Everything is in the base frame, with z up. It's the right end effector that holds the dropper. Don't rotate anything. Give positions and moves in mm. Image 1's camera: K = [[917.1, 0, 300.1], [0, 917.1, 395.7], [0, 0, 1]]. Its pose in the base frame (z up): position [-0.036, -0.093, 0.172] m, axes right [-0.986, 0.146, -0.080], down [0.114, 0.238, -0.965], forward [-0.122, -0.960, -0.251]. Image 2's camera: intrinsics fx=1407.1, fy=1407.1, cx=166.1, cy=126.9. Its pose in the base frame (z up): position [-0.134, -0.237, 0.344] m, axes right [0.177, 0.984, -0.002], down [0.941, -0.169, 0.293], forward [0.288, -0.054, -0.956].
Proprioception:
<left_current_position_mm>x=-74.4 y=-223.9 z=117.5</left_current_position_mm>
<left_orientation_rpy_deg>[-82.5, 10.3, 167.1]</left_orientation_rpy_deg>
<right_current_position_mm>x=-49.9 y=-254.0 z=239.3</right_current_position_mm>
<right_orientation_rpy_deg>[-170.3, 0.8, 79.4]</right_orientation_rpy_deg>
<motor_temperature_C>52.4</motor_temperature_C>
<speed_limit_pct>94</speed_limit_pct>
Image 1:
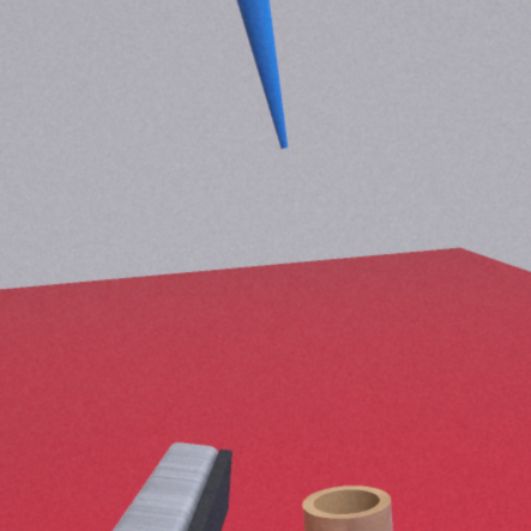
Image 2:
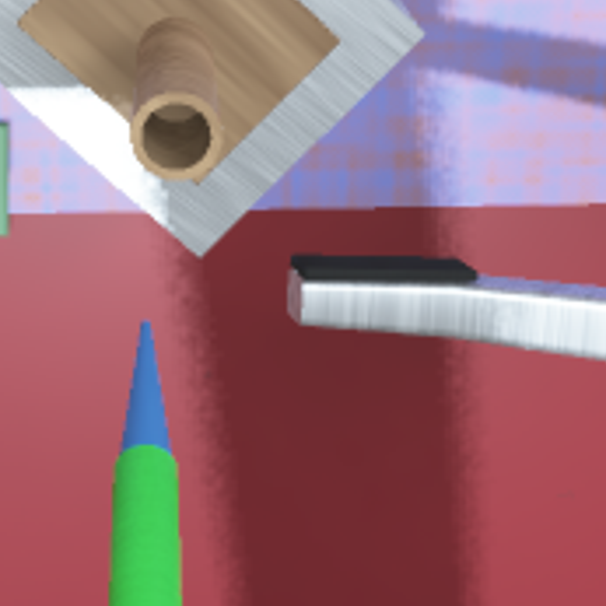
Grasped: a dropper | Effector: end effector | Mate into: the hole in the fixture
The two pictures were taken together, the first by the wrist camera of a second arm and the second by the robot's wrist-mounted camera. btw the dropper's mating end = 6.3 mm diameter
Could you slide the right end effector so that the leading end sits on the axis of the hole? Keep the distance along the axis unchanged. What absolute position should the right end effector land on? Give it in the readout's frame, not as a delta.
x=-55.2 y=-248.7 z=239.3
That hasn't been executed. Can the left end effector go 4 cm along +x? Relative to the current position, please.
x=40.0 y=0.0 z=0.0
